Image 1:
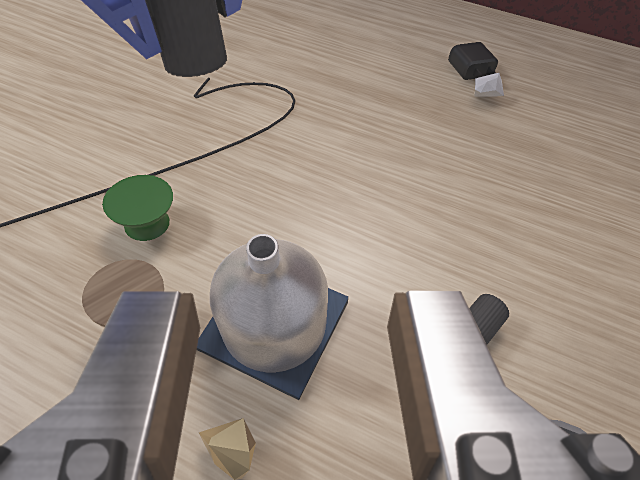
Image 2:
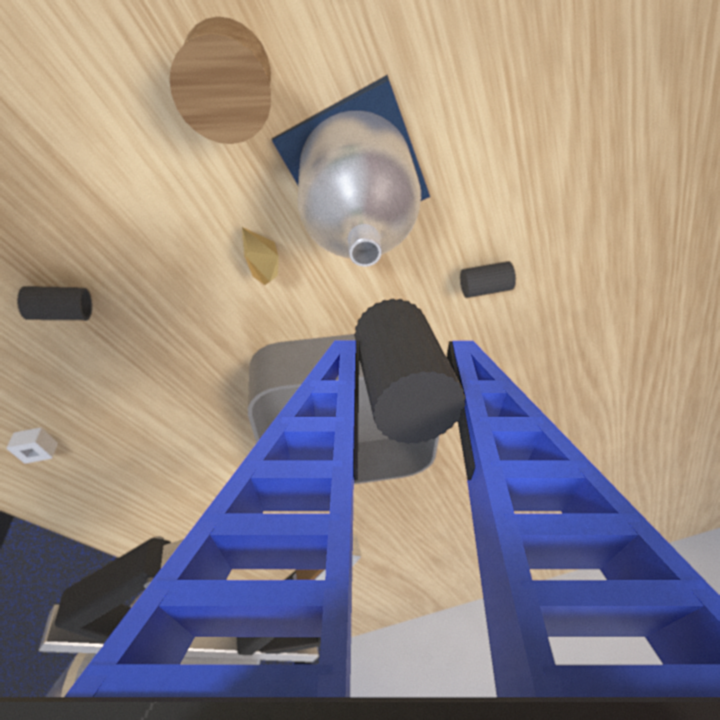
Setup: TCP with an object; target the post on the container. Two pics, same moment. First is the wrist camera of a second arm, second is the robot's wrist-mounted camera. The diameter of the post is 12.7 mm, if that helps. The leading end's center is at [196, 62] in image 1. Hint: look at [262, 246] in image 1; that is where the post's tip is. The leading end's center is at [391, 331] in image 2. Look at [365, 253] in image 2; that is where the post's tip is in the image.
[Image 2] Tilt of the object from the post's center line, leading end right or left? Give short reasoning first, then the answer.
Leading end at [391, 331]
20 mm back along its center line: [409, 380]
If it were straight, that would be at [400, 395]
The difference has a component of 9.8 px right
At about 4.71 px/mm, that's 9.8 / 4.71 = 2.1 mm
Its back end leans asin(2.1 / 20) = 6° that way, so its leading end points left
=> Left

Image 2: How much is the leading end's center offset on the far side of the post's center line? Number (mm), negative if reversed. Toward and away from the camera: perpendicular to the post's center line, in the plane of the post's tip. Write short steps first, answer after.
Image 2: leading end at [391, 331], post at [365, 253]
Image 1: leading end at [196, 62], post at [262, 246]
Let g be the gap along the axis, d the offset away from image 2's camera, and s the offset to the right in image 2
s ≈ 4.5 mm
In image 2 it looks 19.3 mm out along the axis: 0.56 g + 0.83 d - 0.02 s = 19.3
In image 1 it looks 56.1 mm out along the axis: 0.54 g - 0.68 d + 0.5 s = 56.1
Solving: g = 69.8 mm, d = -23.7 mm
=> -23.7

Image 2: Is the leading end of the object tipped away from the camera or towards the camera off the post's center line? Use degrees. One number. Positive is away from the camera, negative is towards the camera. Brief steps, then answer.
Leading end at [391, 331]
20 mm back along its center line: [409, 380]
If it were straight, that would be at [400, 395]
The difference has a component of 11.7 px towards the camera
At about 2.96 px/mm, that's 11.7 / 2.96 = 4.0 mm
Its back end leans asin(4.0 / 20) = 12° that way, so its leading end points away from the camera
=> 12

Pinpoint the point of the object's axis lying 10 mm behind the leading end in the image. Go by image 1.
[187, 27]

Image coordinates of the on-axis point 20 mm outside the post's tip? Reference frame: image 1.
[257, 217]

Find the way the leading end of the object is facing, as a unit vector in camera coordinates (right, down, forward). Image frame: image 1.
[0.06, 0.71, 0.70]

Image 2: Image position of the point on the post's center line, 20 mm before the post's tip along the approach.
[369, 285]

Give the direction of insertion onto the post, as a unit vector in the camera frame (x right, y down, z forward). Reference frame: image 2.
[-0.07, -0.73, 0.68]

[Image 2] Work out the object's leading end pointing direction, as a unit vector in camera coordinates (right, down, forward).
[-0.15, -0.57, 0.81]

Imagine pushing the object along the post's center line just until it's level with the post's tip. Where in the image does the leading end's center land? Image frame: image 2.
[369, 193]

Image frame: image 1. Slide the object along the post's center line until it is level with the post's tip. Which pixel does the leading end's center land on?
[229, 207]

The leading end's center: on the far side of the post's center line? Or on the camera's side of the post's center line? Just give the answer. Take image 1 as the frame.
Far side
